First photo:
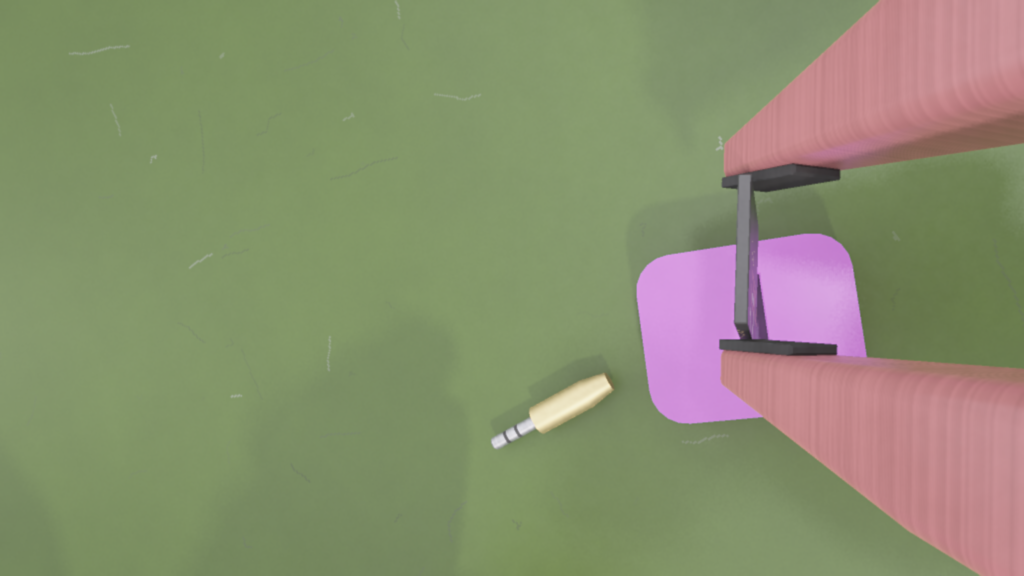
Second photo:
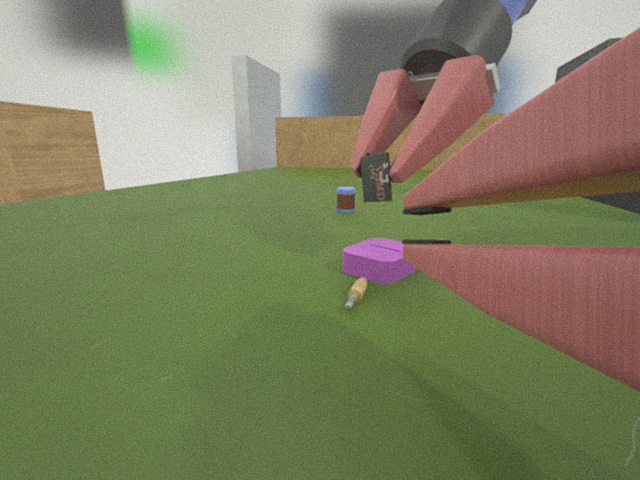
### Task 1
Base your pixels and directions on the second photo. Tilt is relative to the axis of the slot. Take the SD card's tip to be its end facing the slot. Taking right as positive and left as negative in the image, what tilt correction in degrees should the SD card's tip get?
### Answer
-7°

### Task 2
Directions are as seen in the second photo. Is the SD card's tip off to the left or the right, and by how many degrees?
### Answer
The right, 7°

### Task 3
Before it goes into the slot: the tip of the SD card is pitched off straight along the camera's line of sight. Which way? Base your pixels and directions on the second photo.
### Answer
Toward the lens

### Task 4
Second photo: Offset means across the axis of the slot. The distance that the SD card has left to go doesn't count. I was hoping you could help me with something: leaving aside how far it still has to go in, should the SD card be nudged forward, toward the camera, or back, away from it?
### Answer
forward

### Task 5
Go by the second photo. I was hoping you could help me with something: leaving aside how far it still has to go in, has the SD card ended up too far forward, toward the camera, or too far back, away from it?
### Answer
back

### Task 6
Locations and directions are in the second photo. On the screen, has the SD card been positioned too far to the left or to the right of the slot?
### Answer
It has been positioned too far to the left.

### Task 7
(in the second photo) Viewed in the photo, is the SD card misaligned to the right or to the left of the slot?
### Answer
Left

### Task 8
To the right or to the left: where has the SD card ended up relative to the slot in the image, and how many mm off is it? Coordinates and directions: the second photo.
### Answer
To the left, 6.6 mm
